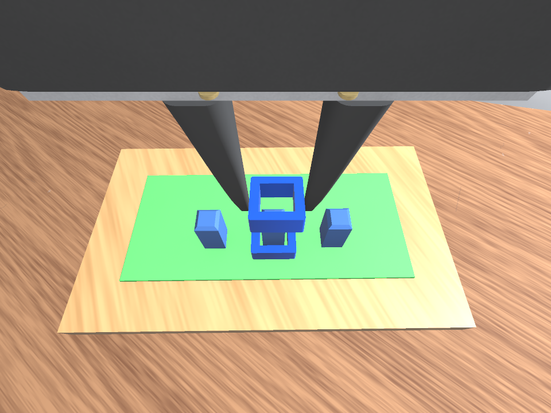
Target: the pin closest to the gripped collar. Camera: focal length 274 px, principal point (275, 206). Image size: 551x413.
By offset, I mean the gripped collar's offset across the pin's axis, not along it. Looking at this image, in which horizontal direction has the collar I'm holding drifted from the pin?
To the right.

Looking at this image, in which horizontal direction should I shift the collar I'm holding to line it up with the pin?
To the left.

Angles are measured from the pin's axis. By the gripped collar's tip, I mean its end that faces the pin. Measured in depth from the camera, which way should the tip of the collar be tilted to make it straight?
Away from the camera

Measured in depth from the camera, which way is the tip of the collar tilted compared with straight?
Toward the camera

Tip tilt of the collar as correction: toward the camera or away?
As correction, the tip should be tilted 6° away from the camera.
